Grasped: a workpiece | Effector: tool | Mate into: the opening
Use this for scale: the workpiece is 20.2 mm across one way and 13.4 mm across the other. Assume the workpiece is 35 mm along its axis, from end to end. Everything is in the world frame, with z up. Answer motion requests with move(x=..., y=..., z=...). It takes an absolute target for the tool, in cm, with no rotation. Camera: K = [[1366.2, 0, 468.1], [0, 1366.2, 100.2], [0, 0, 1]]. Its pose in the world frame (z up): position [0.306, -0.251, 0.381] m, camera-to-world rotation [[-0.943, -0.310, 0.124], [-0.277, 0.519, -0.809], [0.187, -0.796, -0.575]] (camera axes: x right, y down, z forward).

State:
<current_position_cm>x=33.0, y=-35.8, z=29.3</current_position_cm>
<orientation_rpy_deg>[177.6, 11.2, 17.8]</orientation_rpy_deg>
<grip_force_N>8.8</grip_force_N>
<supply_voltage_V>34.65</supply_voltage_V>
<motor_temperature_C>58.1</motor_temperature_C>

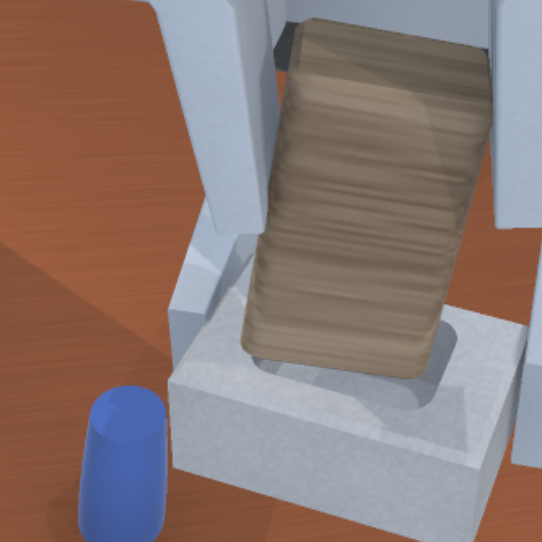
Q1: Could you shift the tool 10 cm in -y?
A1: move(x=33.0, y=-45.8, z=29.3)

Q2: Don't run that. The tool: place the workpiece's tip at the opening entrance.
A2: move(x=32.9, y=-36.7, z=28.3)
